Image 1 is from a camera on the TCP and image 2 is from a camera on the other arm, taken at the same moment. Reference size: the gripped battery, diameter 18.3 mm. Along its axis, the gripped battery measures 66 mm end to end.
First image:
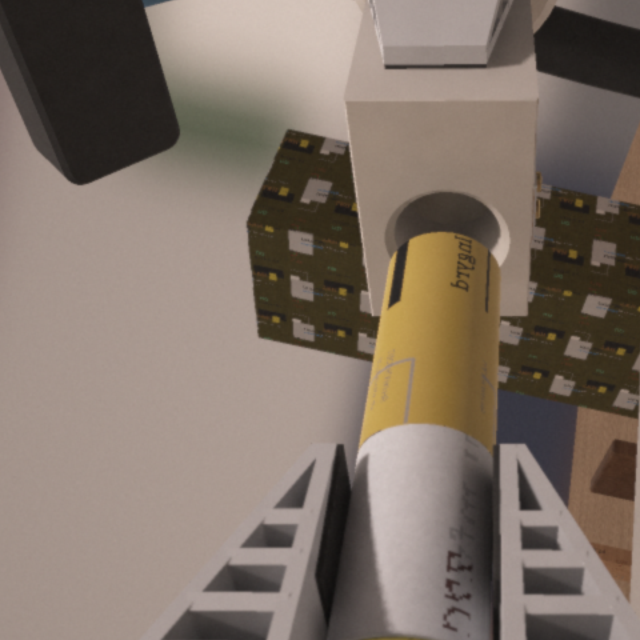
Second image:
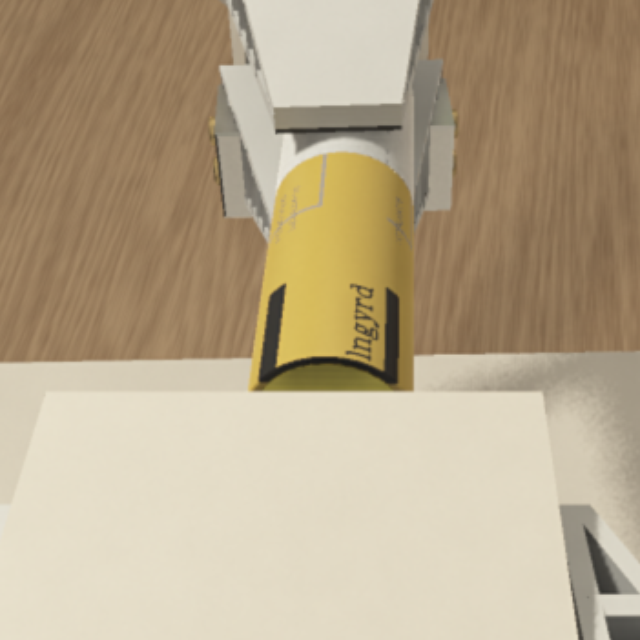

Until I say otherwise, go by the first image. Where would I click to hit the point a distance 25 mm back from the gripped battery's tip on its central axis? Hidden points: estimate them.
(433, 392)

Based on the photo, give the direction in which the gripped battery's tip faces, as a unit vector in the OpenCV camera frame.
[0.05, -0.73, 0.68]

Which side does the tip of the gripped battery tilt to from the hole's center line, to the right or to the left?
right

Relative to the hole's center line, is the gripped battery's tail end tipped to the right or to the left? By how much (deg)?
left, 2°

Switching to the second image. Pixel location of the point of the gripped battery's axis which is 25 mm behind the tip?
(339, 272)

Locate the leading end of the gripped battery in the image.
(329, 419)

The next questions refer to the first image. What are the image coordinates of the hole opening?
(447, 241)

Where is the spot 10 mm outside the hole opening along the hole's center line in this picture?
(445, 279)

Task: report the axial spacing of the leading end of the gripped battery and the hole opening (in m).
0.011 m

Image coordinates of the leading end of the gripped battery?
(444, 274)

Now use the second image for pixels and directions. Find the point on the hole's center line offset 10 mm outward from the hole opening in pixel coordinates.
(349, 426)

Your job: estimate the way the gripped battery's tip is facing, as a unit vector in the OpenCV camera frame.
[-0.02, 0.71, -0.71]

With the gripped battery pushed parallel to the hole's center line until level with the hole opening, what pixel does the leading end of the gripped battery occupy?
(325, 496)

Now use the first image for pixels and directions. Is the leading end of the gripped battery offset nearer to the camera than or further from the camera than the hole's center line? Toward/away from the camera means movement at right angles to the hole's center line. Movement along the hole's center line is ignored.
nearer

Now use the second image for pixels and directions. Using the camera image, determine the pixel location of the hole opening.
(346, 496)

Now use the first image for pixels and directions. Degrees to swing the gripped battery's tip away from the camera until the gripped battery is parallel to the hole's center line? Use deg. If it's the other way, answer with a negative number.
+1

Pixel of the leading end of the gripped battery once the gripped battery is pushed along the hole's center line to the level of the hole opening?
(447, 231)
